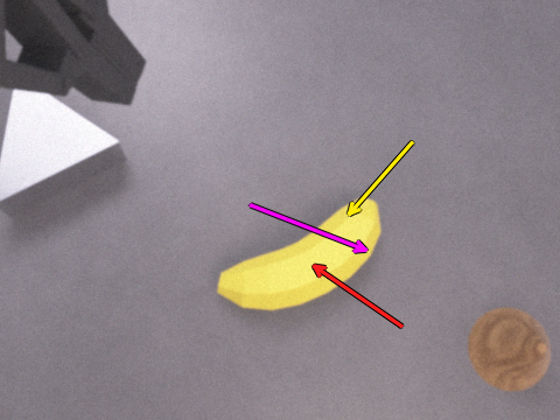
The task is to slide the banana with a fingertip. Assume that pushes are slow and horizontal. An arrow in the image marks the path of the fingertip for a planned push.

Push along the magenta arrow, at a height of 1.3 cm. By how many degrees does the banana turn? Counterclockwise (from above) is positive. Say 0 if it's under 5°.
-37
